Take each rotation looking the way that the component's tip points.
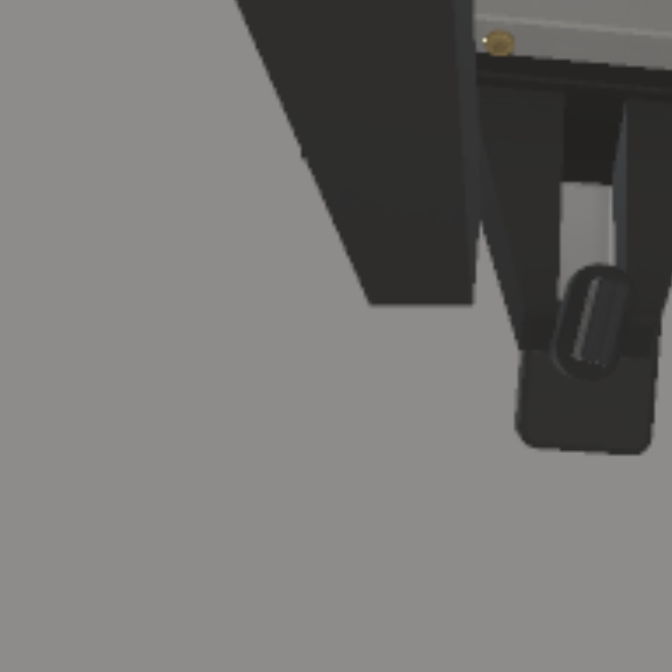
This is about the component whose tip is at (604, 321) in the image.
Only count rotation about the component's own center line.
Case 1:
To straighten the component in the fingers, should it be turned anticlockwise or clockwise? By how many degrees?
9.9 deg clockwise
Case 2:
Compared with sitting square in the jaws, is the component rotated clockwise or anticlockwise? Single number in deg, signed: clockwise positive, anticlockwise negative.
-9.9
